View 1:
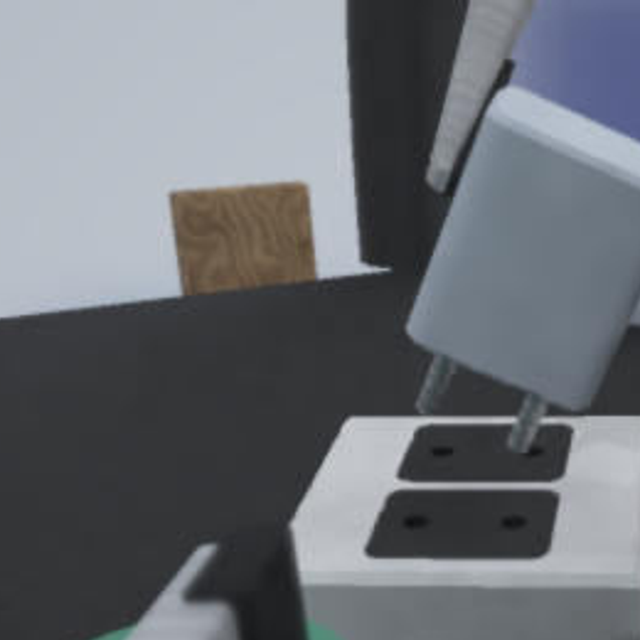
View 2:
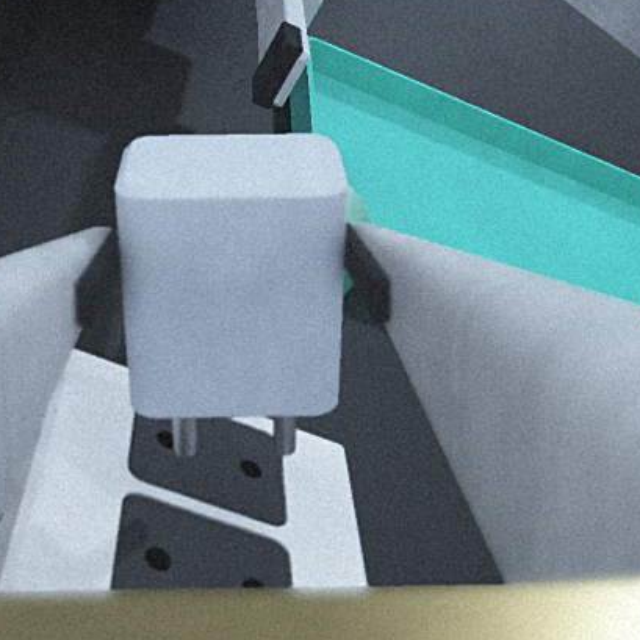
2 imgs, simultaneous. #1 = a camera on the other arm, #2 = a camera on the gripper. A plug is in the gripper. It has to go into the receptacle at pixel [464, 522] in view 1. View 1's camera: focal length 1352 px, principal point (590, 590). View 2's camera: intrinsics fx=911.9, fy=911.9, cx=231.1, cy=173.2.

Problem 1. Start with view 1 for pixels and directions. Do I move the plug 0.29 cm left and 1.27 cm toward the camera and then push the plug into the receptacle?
Not yet. Swing the plug's back end 25 deg left and 5 deg away from the camera, pivoting on its tip. Then make that move, and push it straight in.
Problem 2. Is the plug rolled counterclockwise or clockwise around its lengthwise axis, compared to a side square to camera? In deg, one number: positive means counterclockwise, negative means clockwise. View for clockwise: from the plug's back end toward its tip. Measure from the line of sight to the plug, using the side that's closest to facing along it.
2
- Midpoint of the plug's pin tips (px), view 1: (471, 429)
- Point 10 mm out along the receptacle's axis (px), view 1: (460, 475)
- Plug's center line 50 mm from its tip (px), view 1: (569, 196)
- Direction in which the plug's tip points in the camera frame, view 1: [-0.39, 0.76, 0.51]
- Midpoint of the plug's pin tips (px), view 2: (234, 450)
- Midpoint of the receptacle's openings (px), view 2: (209, 454)
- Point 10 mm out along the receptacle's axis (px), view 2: (229, 419)
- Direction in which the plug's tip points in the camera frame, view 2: [0.01, 0.91, 0.41]
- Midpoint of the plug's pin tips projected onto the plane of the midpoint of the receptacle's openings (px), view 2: (206, 499)
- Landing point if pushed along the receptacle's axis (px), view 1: (476, 490)
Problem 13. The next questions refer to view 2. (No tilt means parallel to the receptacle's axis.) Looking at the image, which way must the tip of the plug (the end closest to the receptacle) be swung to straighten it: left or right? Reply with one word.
left
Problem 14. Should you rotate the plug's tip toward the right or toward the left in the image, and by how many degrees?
Toward the left, 24°
